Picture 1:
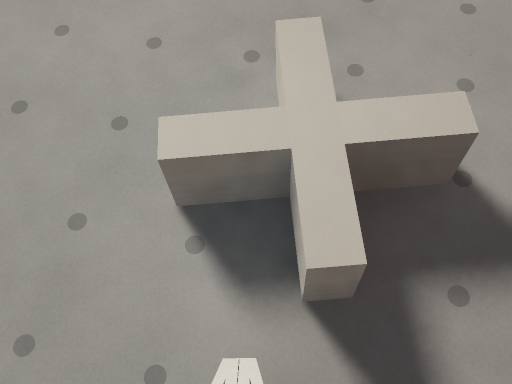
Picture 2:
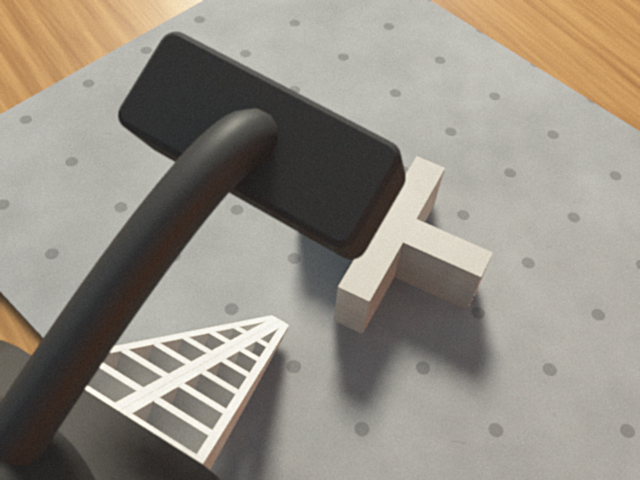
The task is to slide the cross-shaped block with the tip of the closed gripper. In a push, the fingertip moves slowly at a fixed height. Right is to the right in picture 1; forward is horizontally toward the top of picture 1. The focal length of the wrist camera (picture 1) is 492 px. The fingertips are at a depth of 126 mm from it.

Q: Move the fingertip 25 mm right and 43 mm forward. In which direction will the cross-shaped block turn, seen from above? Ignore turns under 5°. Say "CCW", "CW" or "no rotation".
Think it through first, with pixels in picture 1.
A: The push goes from (239, 365) to (328, 212).
In picture 1, it goes mostly up.
The center of mass is at (311, 152). Projected to the push's height, it's at (310, 165).
The push's line passes right of the center of mass.
Pushing up, right of the center of mass, turns it counterclockwise.
Answer: CCW

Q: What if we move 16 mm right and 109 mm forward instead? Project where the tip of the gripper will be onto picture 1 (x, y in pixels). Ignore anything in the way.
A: (288, 46)

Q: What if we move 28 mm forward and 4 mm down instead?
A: (242, 265)
